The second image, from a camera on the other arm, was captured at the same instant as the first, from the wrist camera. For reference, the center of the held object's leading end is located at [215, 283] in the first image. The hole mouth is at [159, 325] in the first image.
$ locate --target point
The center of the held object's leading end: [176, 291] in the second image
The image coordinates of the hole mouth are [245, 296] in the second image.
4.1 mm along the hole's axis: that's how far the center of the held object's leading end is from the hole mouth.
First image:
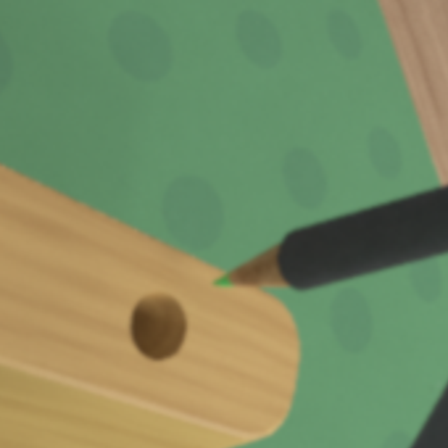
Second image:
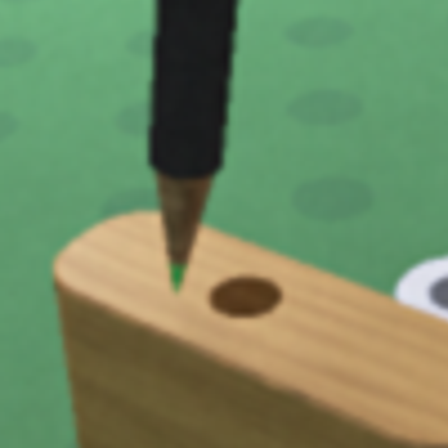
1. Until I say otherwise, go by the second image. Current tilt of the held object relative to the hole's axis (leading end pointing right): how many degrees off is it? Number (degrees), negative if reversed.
-7
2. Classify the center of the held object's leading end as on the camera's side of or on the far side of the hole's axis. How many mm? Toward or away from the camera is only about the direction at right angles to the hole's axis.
Camera's side, 3 mm
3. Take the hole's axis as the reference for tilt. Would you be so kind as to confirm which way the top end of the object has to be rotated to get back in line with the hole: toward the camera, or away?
Toward
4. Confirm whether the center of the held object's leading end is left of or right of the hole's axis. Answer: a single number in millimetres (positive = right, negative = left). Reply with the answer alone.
-12
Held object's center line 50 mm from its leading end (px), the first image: [410, 228]
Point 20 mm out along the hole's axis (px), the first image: [244, 295]
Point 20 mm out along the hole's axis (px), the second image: [242, 192]
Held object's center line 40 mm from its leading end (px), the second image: [193, 56]
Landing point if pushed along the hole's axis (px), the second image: [177, 311]
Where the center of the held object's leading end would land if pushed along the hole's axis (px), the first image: [199, 289]
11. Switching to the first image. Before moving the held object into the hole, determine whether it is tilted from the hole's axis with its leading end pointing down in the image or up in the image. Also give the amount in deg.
Up, 3°
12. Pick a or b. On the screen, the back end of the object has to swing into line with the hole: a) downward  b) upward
b
